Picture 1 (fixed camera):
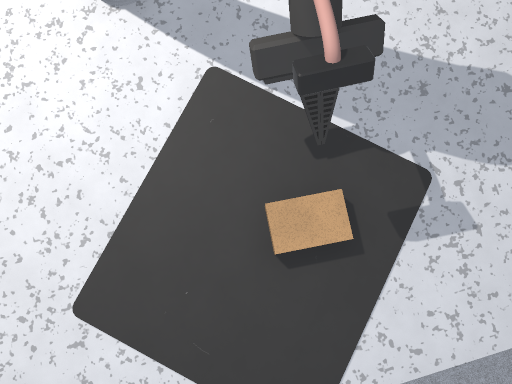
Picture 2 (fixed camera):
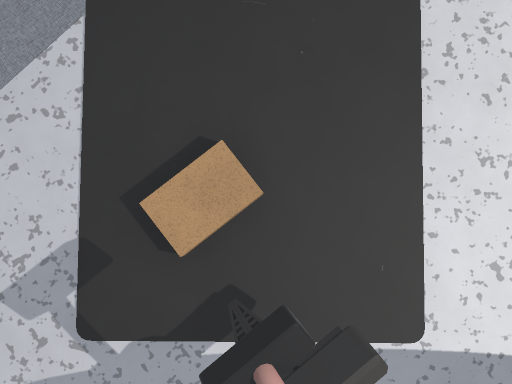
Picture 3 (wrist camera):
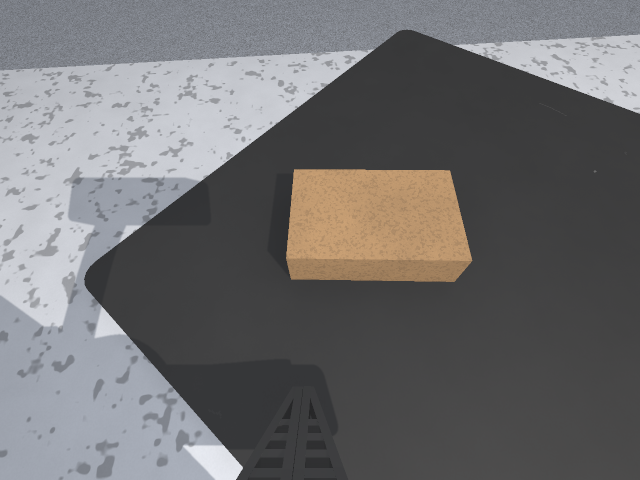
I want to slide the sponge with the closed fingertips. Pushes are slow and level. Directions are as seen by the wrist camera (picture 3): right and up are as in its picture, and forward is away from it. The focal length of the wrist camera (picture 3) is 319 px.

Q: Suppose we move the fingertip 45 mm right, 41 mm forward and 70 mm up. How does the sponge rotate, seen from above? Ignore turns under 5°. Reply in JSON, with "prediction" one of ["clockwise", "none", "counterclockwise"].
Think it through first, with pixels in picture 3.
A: The push goes from (303, 392) to (385, 235).
In picture 3, it goes mostly up.
The center of mass is at (371, 223). Projected to the push's height, it's at (373, 216).
The push's line passes right of the center of mass.
Pushing up, right of the center of mass, turns it counterclockwise.
Answer: {"prediction": "counterclockwise"}
